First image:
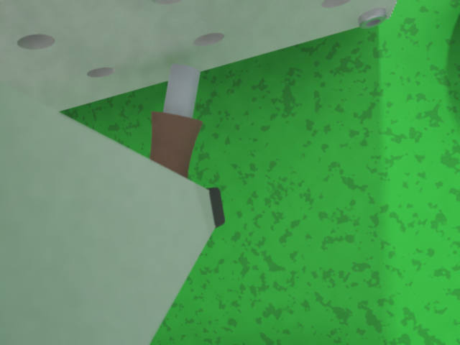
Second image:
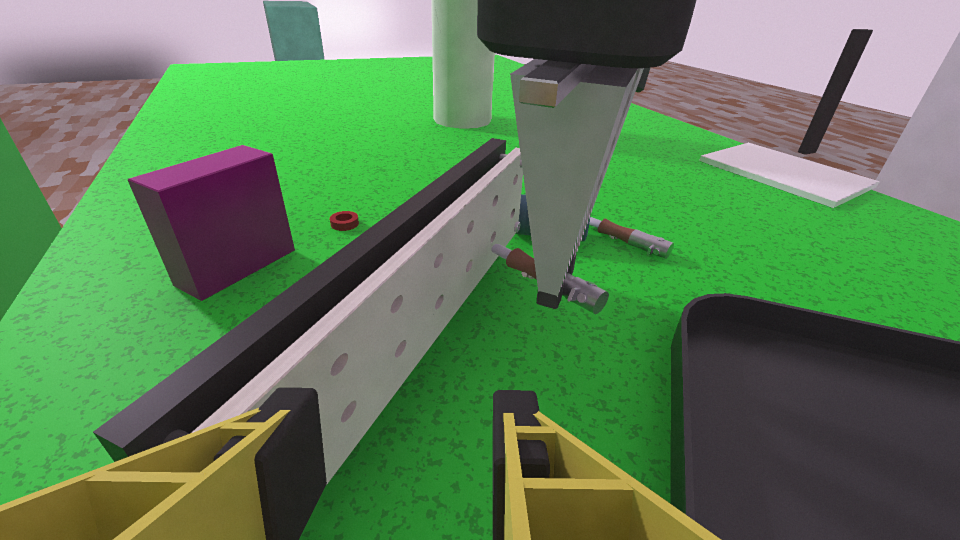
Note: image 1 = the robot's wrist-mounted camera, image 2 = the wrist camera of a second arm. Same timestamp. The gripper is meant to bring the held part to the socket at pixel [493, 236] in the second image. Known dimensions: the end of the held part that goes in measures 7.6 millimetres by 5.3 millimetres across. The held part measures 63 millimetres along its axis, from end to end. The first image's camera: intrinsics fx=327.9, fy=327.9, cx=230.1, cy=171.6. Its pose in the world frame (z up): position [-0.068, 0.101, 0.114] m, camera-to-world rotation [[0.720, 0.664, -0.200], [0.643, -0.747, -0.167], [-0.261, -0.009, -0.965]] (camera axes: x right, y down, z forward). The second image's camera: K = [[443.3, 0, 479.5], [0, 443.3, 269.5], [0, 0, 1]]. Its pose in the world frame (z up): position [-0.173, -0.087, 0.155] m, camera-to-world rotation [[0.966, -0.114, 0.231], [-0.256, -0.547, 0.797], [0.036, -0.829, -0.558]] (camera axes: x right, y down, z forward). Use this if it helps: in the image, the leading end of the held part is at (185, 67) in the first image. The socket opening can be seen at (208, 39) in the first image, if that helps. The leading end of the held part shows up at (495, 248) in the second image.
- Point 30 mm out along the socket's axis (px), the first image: (230, 159)
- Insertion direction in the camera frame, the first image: [-0.17, -0.98, 0.06]
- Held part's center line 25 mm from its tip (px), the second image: (533, 267)
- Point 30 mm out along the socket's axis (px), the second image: (547, 249)
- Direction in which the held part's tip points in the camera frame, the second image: [-0.72, -0.41, 0.56]
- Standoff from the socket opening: 4.6 mm
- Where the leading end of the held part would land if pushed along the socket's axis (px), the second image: (487, 246)
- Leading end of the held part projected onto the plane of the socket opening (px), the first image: (183, 50)
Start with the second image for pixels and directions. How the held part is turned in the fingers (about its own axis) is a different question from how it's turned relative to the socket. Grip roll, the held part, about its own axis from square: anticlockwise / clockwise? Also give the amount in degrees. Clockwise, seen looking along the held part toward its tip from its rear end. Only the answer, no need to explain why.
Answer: 26 degrees clockwise
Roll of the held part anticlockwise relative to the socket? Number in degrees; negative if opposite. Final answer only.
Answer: -24
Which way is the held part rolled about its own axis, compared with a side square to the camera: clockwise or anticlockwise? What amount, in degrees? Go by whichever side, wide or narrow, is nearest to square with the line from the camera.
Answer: Can't tell exactly from this view: somewhere between 8 degrees clockwise and 25 degrees anticlockwise. I'd look again from closer, or from another side.
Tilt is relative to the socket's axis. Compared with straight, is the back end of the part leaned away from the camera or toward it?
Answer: Toward the camera
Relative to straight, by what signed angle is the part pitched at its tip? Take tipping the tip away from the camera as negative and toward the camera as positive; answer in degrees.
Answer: -18°
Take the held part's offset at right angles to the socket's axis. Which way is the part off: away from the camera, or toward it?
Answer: toward
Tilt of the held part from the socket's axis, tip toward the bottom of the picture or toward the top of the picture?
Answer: Up
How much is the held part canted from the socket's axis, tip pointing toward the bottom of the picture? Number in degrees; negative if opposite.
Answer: -11
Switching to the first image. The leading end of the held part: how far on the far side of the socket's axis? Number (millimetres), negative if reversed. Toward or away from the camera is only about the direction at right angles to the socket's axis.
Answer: 3.8
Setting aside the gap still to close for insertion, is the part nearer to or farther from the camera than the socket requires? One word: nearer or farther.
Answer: farther
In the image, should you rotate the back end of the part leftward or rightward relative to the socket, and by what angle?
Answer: Rightward, 20°
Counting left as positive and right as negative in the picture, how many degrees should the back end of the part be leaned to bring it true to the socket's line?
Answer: -20°
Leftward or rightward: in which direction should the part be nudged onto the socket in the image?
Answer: Rightward
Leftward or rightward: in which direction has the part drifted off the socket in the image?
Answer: Leftward
